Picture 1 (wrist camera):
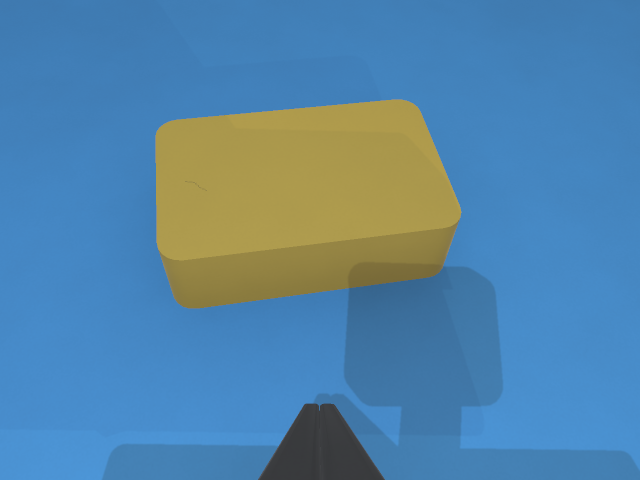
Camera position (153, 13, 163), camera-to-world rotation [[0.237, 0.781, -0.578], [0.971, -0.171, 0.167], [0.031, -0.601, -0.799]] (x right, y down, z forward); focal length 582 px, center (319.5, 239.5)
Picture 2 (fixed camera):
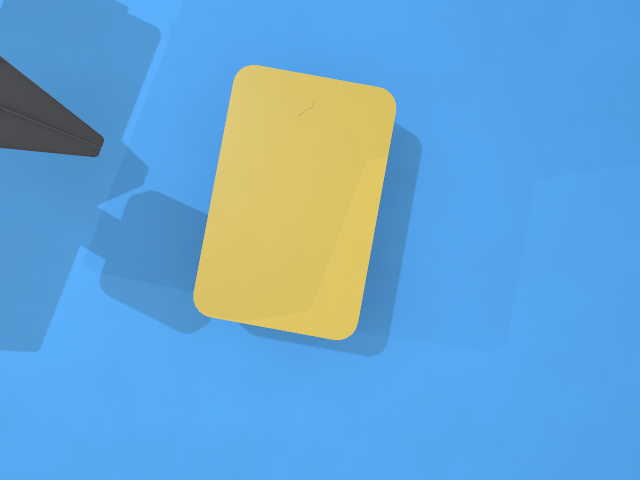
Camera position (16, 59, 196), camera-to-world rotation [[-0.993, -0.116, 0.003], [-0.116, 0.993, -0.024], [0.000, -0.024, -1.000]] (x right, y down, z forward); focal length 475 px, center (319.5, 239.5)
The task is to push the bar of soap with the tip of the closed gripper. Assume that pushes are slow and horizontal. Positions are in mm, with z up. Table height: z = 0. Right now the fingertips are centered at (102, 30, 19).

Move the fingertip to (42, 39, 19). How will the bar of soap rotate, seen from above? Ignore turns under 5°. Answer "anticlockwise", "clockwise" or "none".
none

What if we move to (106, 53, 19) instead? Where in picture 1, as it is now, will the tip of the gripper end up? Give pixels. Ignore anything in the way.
(409, 408)

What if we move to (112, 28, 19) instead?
(322, 455)

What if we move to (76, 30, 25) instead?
(296, 314)
